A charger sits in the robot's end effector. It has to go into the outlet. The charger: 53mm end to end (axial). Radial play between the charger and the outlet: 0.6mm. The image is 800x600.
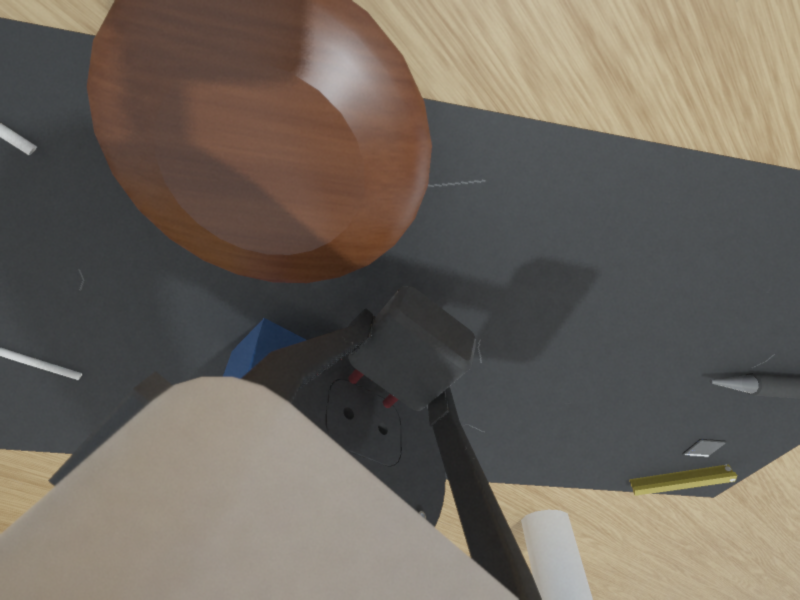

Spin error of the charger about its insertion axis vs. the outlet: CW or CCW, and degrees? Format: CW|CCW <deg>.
CW 20

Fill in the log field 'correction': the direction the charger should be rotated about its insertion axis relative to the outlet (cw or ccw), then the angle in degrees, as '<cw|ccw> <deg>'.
ccw 20

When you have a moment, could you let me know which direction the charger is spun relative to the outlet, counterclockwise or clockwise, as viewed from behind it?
Clockwise

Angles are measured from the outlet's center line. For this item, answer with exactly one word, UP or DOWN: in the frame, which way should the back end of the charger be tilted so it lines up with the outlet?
DOWN

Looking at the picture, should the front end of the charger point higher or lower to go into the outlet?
higher

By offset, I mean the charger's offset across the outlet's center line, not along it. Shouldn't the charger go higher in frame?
No

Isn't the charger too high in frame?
Yes

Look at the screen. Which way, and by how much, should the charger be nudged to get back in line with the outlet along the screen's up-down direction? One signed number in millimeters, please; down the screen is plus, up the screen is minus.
+10 mm

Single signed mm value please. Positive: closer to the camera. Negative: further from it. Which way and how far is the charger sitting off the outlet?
-9

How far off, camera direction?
9 mm too far from the camera.

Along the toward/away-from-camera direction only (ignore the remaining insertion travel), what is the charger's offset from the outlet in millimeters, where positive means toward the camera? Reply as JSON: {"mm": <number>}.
{"mm": -9}

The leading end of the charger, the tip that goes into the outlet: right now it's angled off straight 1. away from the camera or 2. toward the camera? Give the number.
1

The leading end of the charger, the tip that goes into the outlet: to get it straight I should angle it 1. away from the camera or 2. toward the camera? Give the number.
2
